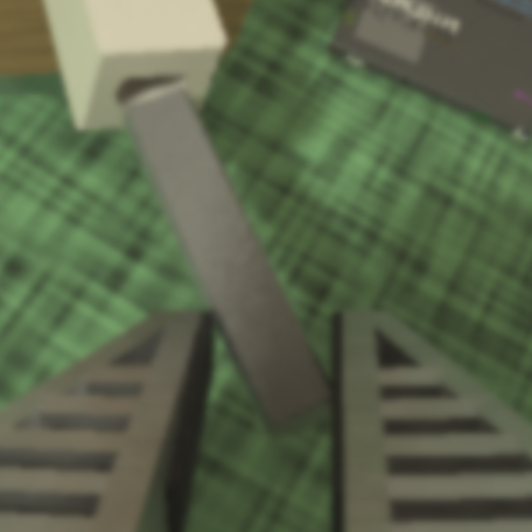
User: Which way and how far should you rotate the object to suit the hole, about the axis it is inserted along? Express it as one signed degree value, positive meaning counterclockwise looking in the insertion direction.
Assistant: -20°
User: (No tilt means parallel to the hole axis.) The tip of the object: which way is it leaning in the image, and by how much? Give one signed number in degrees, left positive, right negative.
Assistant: 7°
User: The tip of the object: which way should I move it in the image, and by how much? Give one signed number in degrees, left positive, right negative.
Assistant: -7°
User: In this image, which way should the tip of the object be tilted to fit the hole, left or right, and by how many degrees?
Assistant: Right, 7 degrees
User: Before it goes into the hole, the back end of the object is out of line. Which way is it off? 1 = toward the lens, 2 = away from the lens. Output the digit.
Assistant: 2
